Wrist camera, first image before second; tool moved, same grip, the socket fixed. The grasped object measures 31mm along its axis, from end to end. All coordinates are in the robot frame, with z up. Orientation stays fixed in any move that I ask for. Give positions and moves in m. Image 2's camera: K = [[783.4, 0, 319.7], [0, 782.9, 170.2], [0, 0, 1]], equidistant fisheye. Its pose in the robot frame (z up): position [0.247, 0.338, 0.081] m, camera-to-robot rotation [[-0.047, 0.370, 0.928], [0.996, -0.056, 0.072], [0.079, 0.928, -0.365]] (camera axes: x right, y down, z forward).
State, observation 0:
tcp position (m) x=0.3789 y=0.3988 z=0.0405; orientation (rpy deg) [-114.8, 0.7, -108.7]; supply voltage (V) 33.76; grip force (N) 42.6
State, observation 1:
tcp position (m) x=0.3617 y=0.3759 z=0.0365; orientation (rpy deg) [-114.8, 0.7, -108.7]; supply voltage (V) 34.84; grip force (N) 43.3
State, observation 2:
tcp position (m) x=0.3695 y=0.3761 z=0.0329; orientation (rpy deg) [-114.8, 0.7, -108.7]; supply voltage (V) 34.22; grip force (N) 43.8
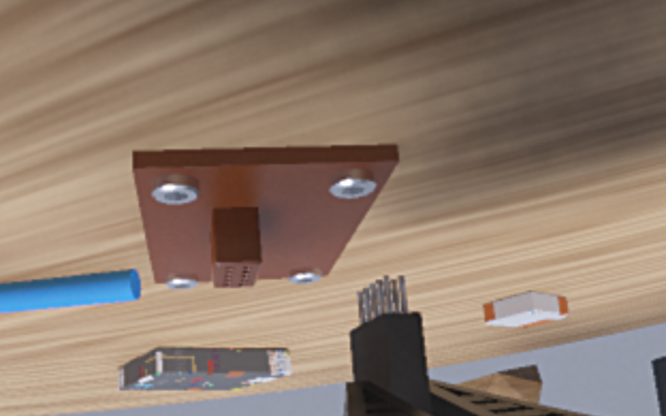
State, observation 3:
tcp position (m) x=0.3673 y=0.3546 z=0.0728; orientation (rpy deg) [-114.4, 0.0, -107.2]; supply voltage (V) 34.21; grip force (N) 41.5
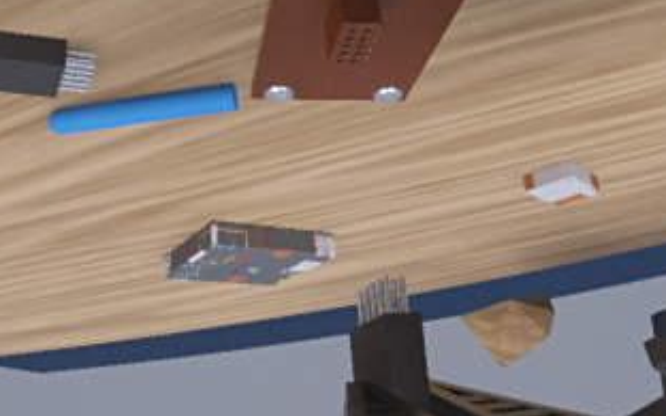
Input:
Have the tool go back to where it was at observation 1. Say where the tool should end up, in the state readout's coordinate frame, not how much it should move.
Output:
x=0.3617 y=0.3759 z=0.0365

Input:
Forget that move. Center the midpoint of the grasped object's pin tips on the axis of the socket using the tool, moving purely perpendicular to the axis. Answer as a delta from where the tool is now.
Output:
x=0.0000 y=-0.0001 z=0.0000
